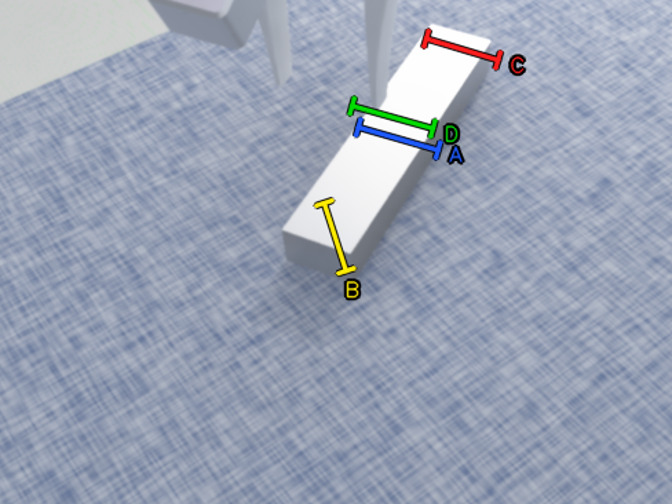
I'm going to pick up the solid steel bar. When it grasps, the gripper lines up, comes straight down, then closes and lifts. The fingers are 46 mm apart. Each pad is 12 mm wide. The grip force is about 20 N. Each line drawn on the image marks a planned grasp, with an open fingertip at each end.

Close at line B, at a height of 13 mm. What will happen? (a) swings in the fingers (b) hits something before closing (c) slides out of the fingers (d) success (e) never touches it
b
